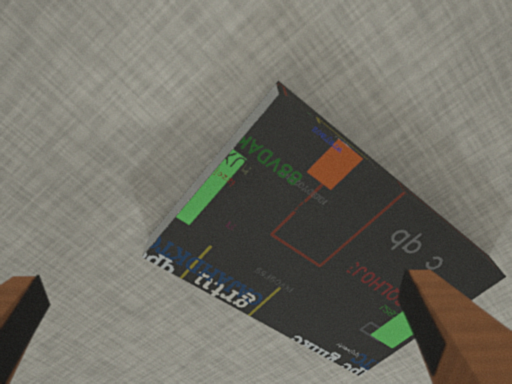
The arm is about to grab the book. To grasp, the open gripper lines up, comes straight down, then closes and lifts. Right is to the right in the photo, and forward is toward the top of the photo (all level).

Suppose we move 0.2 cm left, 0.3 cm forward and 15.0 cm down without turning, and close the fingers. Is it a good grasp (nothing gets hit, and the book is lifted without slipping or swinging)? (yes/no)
no

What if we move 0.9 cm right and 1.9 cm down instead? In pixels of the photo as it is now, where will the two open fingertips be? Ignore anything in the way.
[107, 240] and [408, 236]

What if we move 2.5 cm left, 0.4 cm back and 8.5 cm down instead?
[76, 154] and [273, 152]
